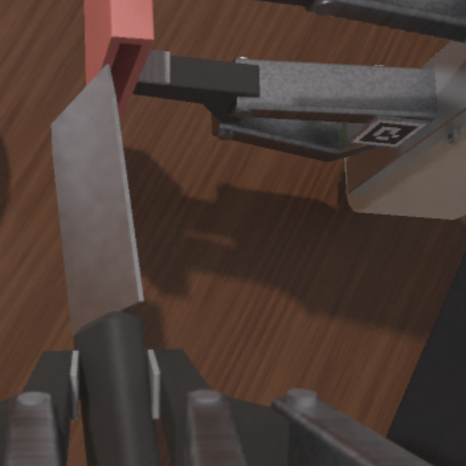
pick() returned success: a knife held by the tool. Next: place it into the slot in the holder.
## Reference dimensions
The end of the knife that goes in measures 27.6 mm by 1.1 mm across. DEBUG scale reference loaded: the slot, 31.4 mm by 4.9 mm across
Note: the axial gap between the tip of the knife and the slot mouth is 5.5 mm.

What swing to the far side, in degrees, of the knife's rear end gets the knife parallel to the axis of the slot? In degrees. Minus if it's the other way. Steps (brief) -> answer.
Tip at (78, 96)
50 mm back along its center line: (103, 305)
If it were straight, that would be at (82, 309)
The difference has a component of 2.4 px to the near side
At about 0.95 px/mm, that's 2.4 / 0.95 = 2.5 mm
Its rear end leans asin(2.5 / 50) = 3° that way, so its tip points to the far side
Final answer: 3

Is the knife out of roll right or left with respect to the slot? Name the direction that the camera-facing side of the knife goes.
Right

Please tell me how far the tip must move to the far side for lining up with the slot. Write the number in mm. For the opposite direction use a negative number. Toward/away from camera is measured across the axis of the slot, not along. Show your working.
Tip at (78, 96), slot at (117, 81)
Gap along the axis ≈ 5.5 mm
Pushed straight in, it lands at (77, 74)
Its miss has a component of 8.1 px to the near side
Scale that way ≈ 2.22 px/mm
Offset = 8.1 / 2.22 = 3.6 mm
Final answer: 3.6

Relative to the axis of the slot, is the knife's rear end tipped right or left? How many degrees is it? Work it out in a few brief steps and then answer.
Tip at (78, 96)
50 mm back along its center line: (103, 305)
If it were straight, that would be at (82, 309)
The difference has a component of 21.1 px right
At about 4.68 px/mm, that's 21.1 / 4.68 = 4.5 mm
Its rear end leans asin(4.5 / 50) = 5° that way, so its tip points left
Final answer: Right, 5°

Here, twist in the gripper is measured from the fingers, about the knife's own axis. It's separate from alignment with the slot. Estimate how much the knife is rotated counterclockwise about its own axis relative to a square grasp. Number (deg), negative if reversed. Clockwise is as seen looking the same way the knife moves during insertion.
-31
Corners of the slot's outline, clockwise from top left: (120, 43), (142, 44), (115, 113), (96, 111)
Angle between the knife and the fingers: 63°
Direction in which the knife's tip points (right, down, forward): [-0.12, -0.96, 0.26]
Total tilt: 6°
